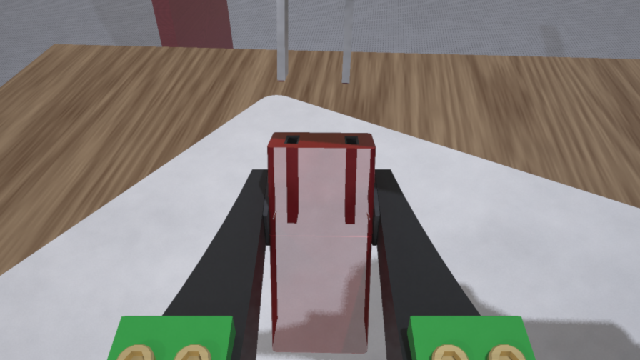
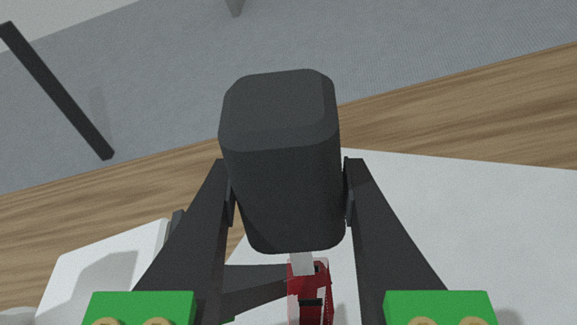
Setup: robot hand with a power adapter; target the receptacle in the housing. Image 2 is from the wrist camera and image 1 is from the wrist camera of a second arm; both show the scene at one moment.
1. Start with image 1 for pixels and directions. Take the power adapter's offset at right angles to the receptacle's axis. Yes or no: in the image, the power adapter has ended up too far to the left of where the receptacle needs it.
Yes
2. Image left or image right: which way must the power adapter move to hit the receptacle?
Image right
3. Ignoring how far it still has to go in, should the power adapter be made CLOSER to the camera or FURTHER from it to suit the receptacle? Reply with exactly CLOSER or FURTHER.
FURTHER
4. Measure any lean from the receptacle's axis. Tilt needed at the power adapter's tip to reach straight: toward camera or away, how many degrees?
Toward, 7°
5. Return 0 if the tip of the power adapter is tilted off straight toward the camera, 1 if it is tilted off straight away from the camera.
1
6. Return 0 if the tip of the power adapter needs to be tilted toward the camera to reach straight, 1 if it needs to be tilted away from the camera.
0
